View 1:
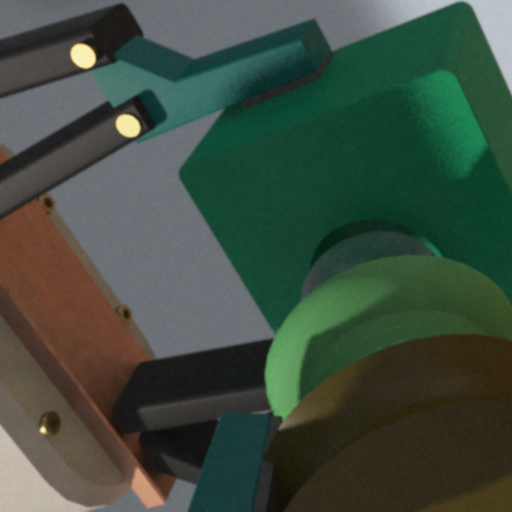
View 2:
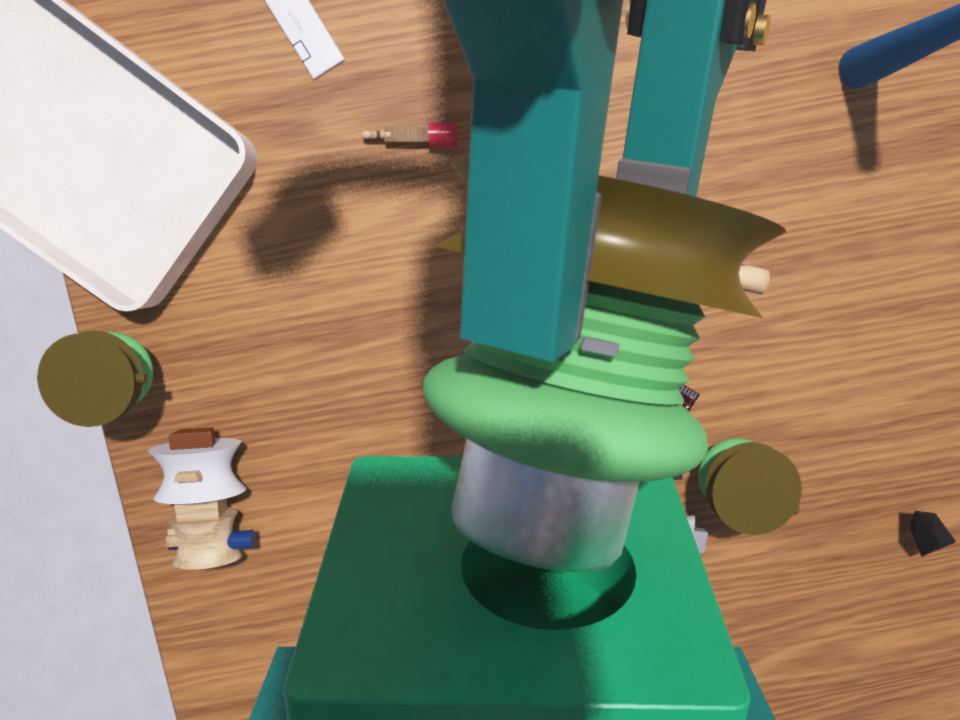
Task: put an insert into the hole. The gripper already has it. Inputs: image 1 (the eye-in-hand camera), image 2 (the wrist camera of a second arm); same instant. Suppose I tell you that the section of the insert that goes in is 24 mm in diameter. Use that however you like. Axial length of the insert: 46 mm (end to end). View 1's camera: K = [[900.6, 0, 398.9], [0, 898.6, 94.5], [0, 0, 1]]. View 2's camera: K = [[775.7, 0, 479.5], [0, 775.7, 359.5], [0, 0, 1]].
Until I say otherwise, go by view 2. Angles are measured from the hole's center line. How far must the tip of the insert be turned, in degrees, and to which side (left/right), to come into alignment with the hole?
10 degrees, right
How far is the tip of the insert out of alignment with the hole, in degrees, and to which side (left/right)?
10 degrees, left
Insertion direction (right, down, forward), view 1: [0.14, -0.41, 0.90]
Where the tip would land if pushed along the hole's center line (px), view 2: (533, 562)
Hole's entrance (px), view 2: (547, 564)
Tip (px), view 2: (534, 535)
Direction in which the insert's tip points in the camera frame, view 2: [-0.21, 0.97, 0.13]
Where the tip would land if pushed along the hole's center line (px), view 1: (376, 270)
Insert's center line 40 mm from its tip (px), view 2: (601, 248)
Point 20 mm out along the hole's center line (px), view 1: (357, 359)
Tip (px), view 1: (371, 287)
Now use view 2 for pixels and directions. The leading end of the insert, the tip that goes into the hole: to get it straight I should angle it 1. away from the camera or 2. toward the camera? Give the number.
1
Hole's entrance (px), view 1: (379, 280)
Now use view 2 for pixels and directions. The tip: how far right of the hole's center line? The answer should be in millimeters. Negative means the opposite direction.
-2.1
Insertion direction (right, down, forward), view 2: [0.00, 0.90, 0.43]
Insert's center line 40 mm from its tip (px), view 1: (434, 488)
